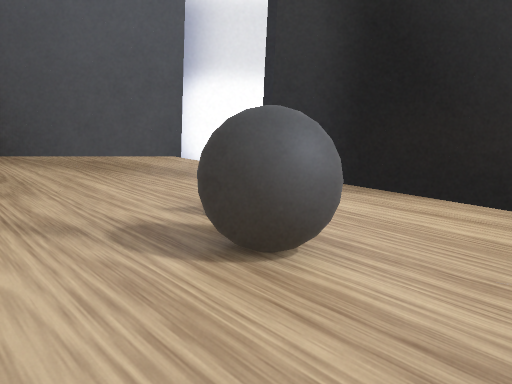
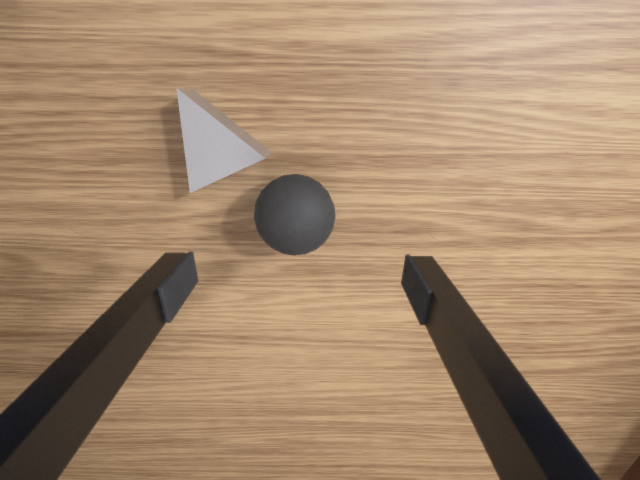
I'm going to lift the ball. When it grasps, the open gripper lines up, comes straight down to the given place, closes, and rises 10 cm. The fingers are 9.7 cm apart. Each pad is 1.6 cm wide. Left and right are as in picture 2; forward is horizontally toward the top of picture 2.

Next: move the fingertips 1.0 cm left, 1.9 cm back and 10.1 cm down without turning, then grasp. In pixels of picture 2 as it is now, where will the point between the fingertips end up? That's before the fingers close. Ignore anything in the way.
(295, 224)

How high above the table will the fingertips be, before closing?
5.8 cm

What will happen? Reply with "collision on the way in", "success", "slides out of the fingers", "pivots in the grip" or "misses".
slides out of the fingers

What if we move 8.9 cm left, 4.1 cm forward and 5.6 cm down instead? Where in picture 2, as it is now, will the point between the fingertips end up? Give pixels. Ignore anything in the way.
(150, 157)

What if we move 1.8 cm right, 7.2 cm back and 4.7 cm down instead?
(331, 321)

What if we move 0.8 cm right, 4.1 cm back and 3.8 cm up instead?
(316, 401)

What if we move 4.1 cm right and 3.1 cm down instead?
(374, 239)
